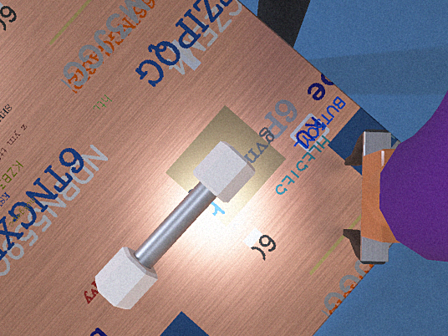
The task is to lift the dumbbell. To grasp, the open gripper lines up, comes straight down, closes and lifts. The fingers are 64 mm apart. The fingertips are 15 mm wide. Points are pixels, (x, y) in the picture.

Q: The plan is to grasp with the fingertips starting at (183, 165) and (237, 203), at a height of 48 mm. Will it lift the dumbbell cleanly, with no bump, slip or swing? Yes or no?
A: No
